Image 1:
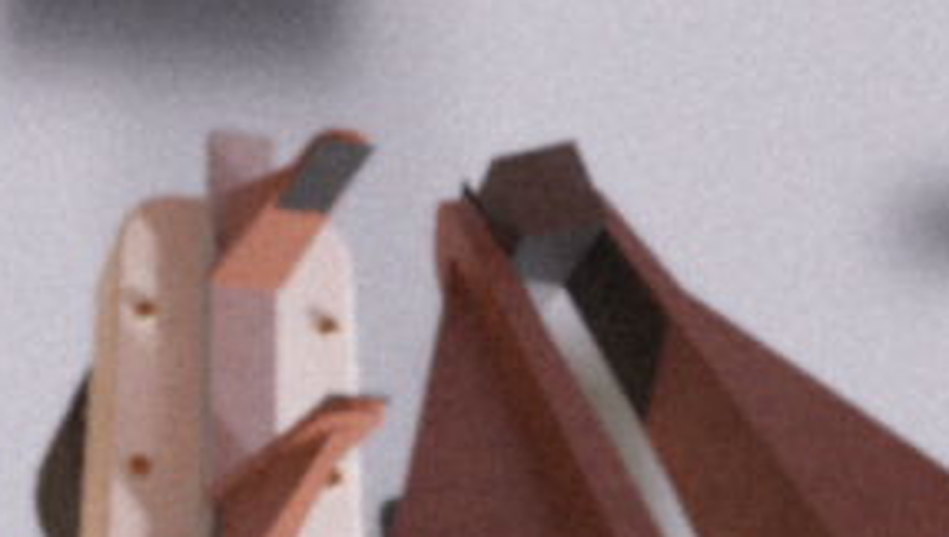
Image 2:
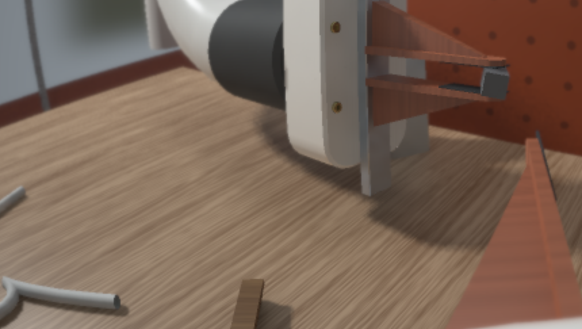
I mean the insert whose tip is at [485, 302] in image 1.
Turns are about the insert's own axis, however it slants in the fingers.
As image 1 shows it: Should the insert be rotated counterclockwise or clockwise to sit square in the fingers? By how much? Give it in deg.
9 deg clockwise
